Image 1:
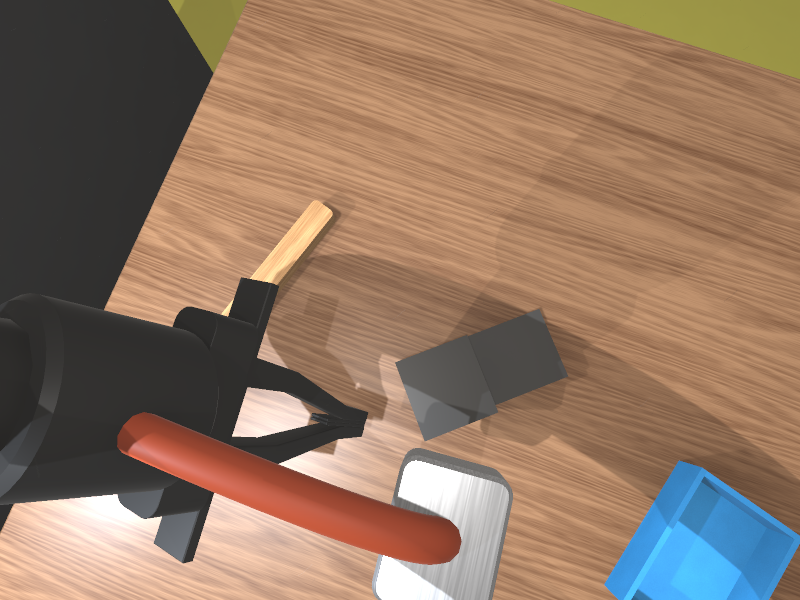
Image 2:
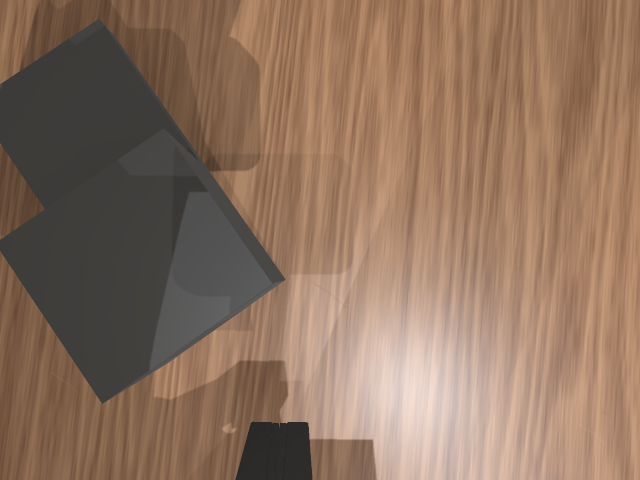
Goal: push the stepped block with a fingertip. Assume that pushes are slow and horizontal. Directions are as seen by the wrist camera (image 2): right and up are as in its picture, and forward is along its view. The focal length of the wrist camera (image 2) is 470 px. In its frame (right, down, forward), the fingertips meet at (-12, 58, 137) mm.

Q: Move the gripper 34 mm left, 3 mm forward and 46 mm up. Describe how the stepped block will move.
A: It slides along with almost no turn.

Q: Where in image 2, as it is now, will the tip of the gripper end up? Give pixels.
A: (166, 278)

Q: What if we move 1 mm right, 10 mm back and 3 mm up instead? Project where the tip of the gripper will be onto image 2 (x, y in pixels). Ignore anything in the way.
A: (279, 442)

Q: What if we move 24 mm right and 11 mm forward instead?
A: (358, 423)

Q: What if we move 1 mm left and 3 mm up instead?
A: (275, 426)
